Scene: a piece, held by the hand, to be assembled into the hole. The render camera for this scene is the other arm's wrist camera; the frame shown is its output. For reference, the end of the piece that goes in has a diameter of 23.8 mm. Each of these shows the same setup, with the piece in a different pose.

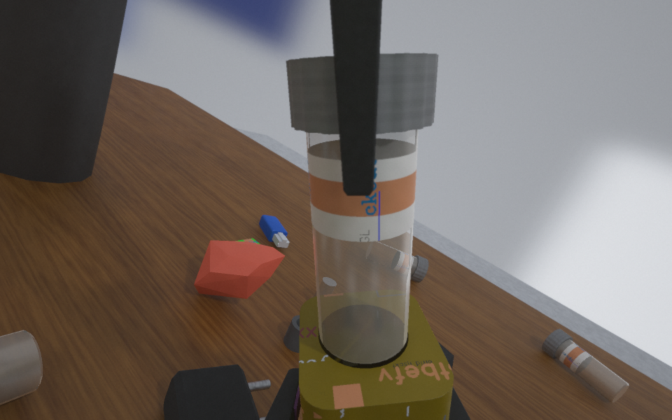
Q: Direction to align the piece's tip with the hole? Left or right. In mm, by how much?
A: 0 mm
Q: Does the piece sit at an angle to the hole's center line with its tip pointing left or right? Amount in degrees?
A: 0°
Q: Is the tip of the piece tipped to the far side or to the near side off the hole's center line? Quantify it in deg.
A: 0°
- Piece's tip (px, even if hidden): (362, 332)

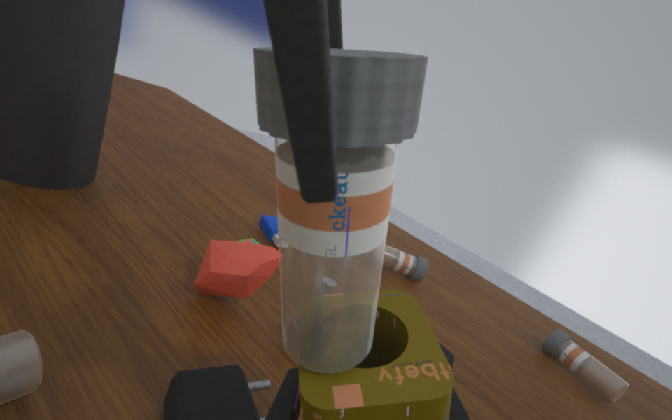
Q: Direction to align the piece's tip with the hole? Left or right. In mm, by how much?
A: 10 mm right
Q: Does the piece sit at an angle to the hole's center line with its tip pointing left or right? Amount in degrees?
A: 5° left
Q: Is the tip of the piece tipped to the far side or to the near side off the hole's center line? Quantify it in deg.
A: 5° to the far side
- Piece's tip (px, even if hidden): (327, 336)

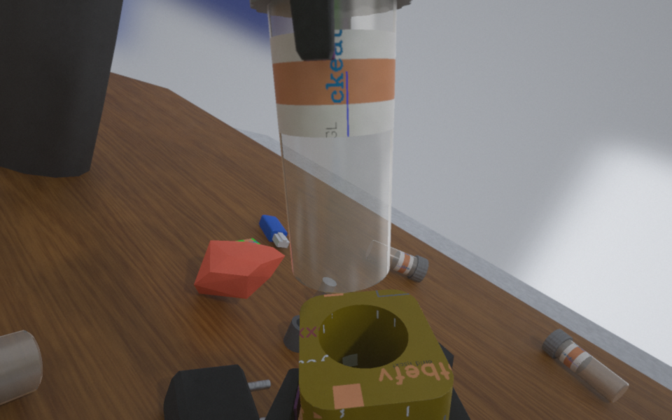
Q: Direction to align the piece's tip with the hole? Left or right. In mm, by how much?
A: 5 mm right
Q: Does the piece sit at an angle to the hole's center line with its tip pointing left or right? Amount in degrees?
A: 0°
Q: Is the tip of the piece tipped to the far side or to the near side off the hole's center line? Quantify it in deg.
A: 0°
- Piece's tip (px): (340, 267)
